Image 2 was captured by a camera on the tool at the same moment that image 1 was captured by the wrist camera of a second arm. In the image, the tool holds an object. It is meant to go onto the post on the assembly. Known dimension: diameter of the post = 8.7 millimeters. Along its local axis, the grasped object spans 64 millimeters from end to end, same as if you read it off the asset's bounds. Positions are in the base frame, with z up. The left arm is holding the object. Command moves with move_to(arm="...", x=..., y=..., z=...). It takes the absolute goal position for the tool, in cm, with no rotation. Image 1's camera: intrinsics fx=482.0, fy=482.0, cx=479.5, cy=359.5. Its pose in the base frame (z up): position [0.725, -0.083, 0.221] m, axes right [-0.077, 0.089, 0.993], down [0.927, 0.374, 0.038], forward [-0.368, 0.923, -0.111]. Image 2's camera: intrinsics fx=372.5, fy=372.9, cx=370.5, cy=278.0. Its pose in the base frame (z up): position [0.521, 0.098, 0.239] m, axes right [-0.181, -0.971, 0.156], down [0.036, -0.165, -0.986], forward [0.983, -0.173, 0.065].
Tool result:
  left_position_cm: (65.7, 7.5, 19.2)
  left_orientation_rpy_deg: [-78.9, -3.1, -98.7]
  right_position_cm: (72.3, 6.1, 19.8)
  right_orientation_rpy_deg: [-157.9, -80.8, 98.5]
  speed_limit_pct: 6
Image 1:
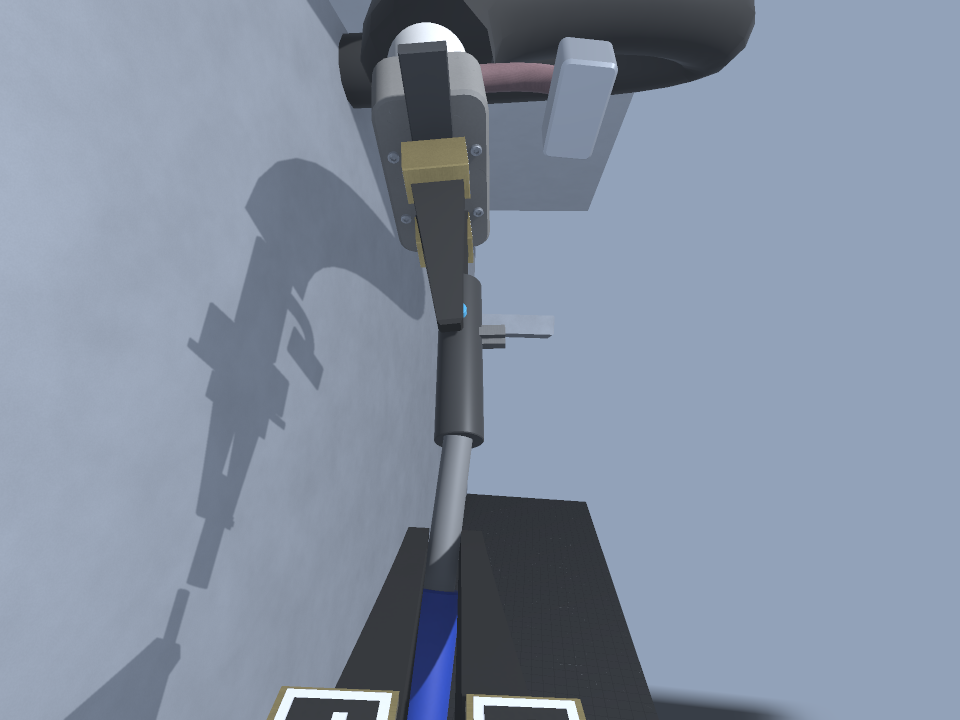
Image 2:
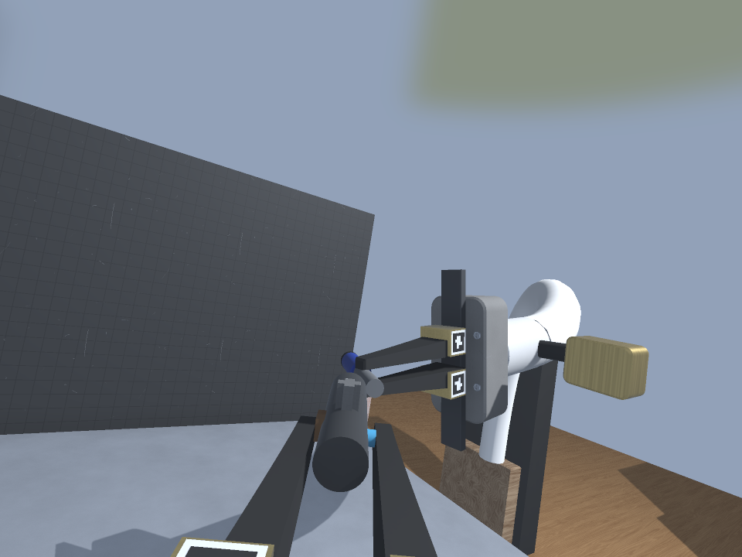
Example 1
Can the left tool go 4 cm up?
move_to(arm="left", x=65.7, y=7.5, z=23.2)

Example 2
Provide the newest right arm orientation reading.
[-157.9, -80.8, 98.5]

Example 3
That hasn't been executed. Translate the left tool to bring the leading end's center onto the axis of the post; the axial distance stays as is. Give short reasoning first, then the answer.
Now at (65.7, 7.5, 19.2)
Move by (0.0, -1.2, 0.2)
x: 65.7 + 0.0 = 65.7
y: 7.5 - 1.2 = 6.3
z: 19.2 + 0.2 = 19.4
=> move_to(arm="left", x=65.7, y=6.3, z=19.4)
